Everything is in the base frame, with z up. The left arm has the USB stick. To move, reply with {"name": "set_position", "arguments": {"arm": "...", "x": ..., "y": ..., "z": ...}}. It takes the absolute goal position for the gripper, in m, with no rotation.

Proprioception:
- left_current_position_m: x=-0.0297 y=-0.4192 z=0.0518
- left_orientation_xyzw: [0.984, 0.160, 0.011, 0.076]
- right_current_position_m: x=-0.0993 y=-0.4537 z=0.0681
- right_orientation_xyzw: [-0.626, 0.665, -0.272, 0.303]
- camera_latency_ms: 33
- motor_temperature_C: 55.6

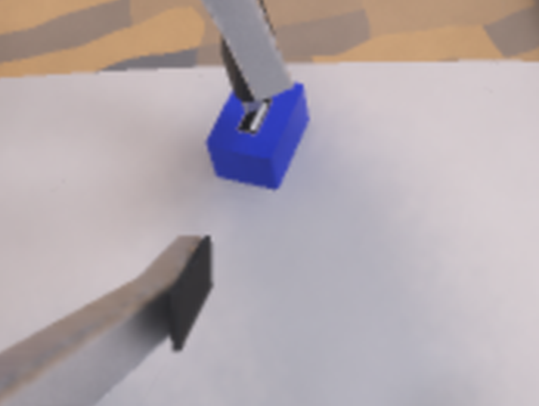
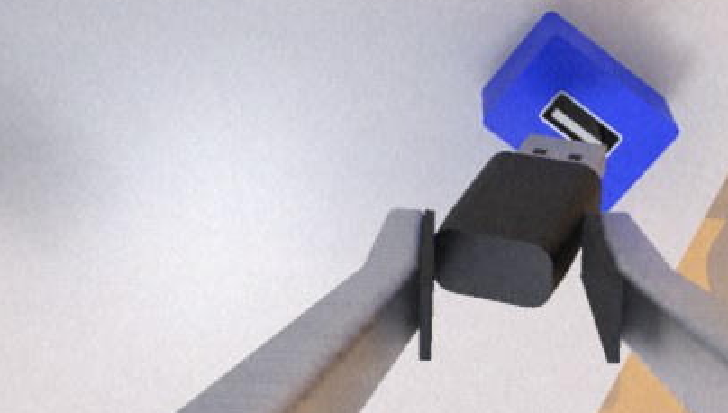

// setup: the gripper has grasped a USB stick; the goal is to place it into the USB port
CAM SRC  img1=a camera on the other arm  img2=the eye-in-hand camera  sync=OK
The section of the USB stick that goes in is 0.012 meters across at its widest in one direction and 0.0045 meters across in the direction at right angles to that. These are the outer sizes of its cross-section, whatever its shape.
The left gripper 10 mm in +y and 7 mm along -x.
{"name": "set_position", "arguments": {"arm": "left", "x": -0.0367, "y": -0.4092, "z": 0.0518}}
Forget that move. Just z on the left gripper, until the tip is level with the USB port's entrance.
{"name": "set_position", "arguments": {"arm": "left", "x": -0.0297, "y": -0.4192, "z": 0.0382}}
